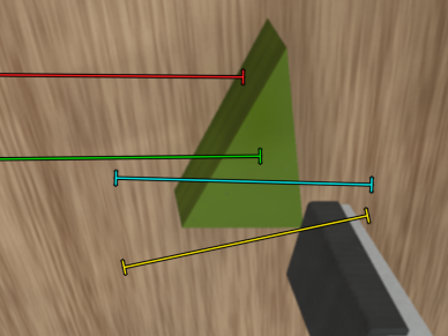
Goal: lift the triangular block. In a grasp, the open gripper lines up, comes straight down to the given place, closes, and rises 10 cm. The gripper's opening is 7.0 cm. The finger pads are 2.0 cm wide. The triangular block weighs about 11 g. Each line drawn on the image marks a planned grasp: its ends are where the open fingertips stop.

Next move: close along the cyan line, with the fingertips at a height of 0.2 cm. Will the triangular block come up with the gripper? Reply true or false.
true
